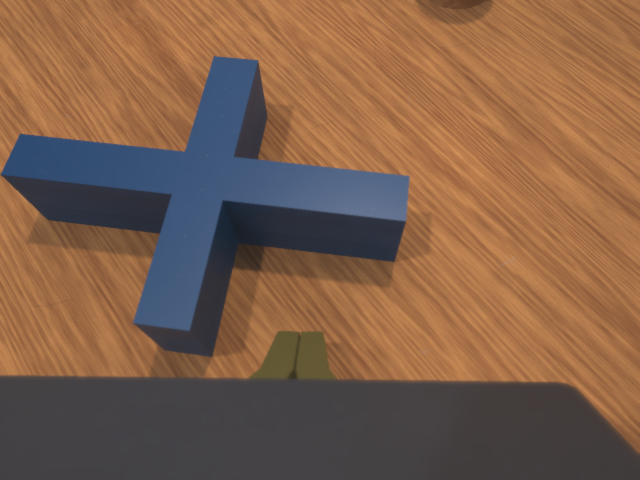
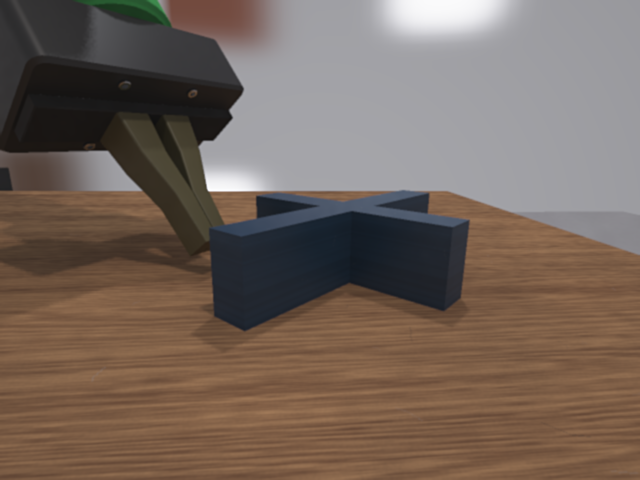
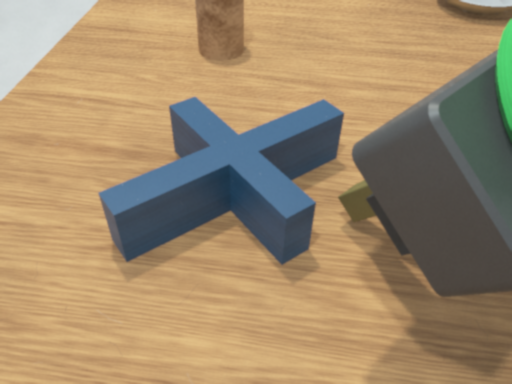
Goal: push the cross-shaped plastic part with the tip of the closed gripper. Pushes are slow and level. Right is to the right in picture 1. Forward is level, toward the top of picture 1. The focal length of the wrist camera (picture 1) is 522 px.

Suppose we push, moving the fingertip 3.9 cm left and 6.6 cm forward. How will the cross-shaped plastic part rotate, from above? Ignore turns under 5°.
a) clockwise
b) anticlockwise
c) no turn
c
